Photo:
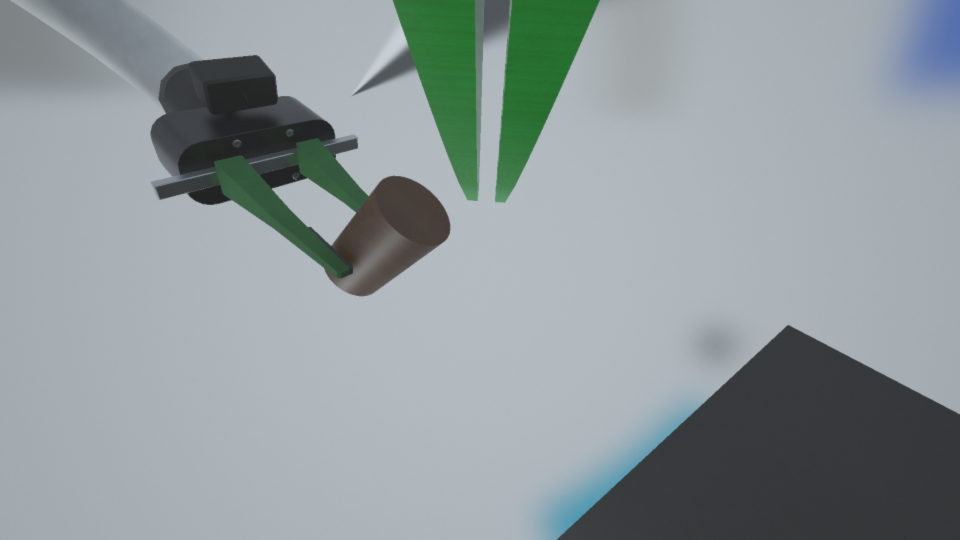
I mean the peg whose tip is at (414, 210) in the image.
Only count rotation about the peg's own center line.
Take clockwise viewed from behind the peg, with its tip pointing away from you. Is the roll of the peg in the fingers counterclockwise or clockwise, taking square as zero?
Clockwise
